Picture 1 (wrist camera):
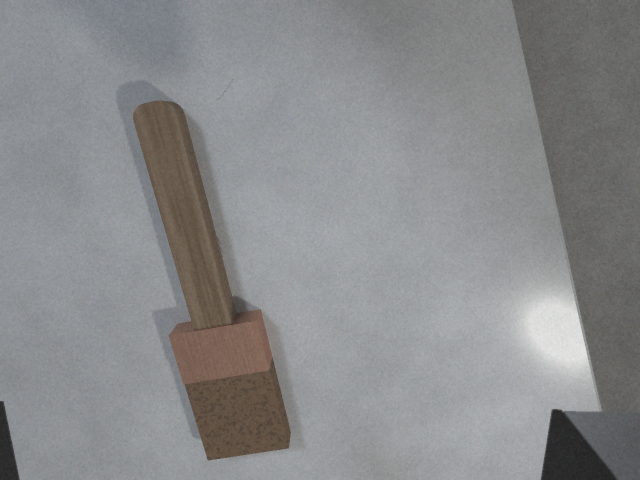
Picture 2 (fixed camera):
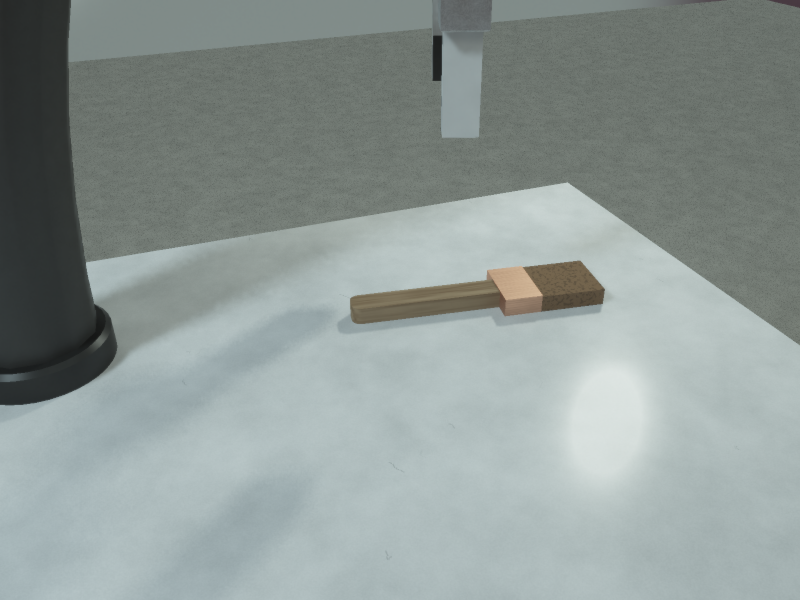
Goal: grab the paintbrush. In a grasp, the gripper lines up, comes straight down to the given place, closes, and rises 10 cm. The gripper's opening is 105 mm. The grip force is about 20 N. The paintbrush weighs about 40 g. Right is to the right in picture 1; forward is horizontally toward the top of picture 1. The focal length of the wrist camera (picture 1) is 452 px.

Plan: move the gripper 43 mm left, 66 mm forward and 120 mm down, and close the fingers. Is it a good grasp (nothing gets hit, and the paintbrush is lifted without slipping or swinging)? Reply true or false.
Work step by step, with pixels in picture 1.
Open fingertips: [77, 111] and [326, 112]
Their height above the table: 7 mm
Way in: clear.
The fingers overlap it by 5 mm from their tips.
Width at the pads: 18 mm
Once gripped, the pads press on it head-on.
Weight: about 40 g
Center of mass: [215, 322], 95 mm horizontally from the middle of where it's gripped
The pads can hold that.
Answer: true
